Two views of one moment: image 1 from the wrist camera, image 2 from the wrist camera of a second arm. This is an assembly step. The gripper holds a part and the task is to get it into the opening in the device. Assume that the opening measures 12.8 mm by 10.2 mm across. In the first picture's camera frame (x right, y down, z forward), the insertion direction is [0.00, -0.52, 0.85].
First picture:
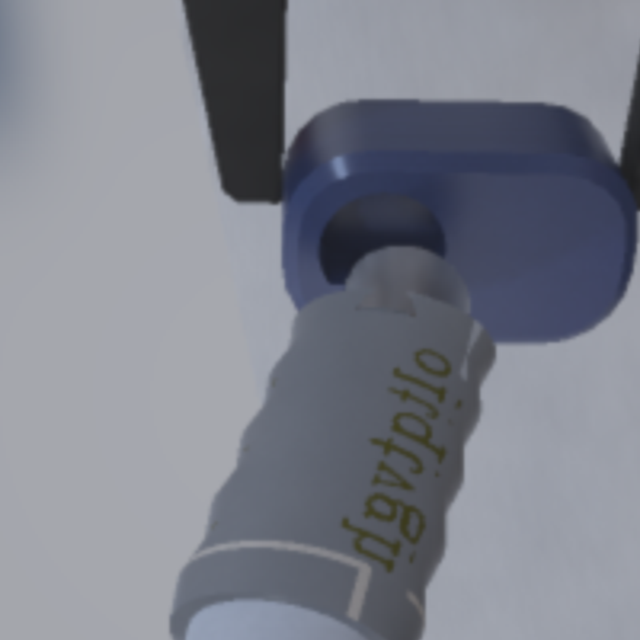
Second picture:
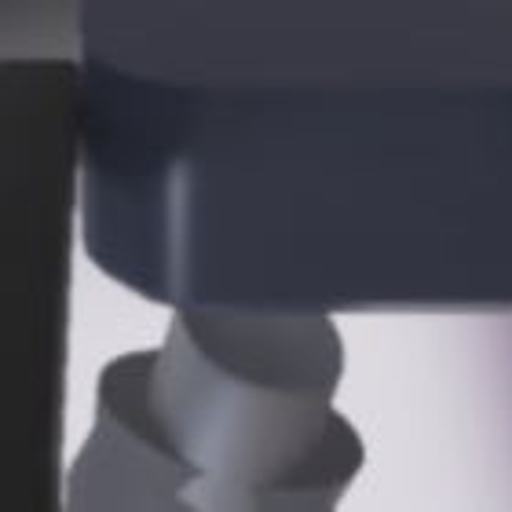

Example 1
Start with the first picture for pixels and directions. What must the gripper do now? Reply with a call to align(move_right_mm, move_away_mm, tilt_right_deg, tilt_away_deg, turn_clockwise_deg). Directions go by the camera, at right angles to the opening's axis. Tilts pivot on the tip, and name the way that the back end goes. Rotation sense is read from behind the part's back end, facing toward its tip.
align(-2.0, -1.8, 16, -5, 3)

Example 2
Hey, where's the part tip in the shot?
[408, 296]

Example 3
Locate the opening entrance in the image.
[382, 251]

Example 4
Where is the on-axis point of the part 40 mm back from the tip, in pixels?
[304, 590]

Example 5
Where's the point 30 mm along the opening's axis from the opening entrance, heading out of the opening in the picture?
[402, 409]

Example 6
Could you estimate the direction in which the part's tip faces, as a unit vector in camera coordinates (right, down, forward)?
[0.26, -0.61, 0.75]

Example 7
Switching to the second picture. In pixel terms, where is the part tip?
[262, 328]

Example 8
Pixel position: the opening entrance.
[230, 244]

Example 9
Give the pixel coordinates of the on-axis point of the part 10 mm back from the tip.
[222, 442]

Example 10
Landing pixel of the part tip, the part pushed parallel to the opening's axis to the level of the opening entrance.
[263, 233]

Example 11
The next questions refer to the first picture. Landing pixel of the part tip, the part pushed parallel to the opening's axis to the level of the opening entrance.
[403, 264]
